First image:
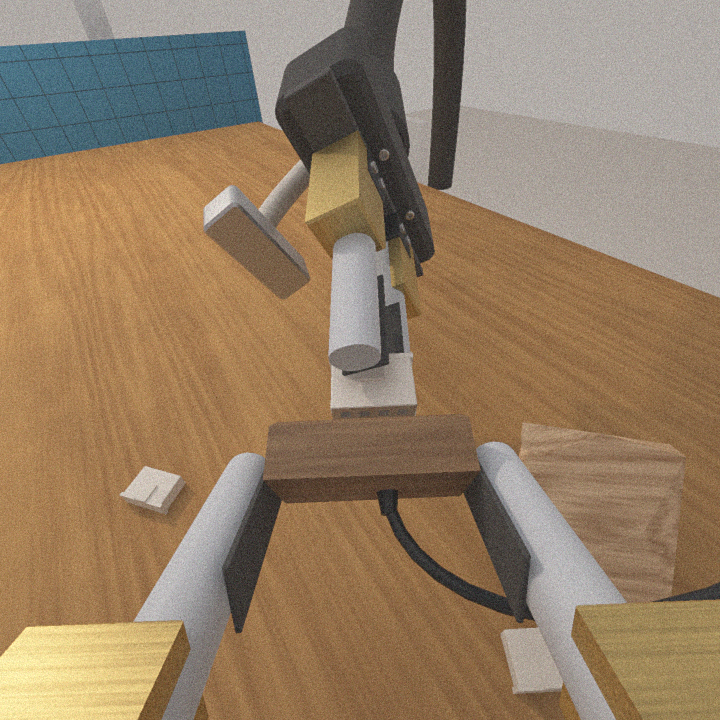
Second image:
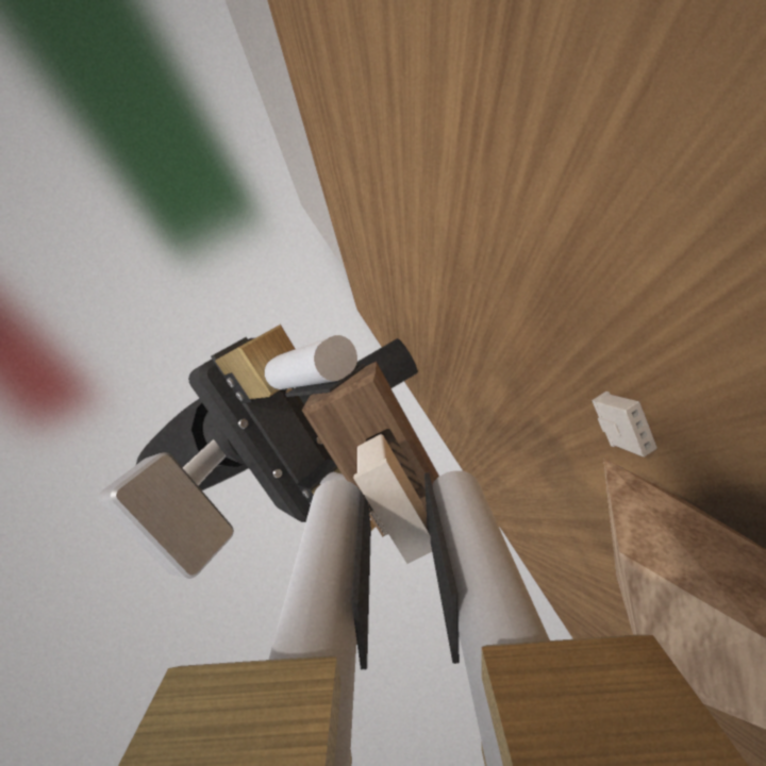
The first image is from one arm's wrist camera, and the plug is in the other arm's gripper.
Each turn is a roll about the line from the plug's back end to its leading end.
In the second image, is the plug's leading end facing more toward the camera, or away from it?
away
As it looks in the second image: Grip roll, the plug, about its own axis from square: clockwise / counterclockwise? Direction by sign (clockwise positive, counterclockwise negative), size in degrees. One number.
-24
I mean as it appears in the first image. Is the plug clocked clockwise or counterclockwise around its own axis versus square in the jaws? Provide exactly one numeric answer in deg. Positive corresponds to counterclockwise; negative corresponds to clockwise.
-24
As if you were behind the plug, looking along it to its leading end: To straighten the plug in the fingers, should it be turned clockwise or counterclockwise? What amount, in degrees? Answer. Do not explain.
24° clockwise
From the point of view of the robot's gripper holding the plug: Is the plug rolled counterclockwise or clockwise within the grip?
counterclockwise
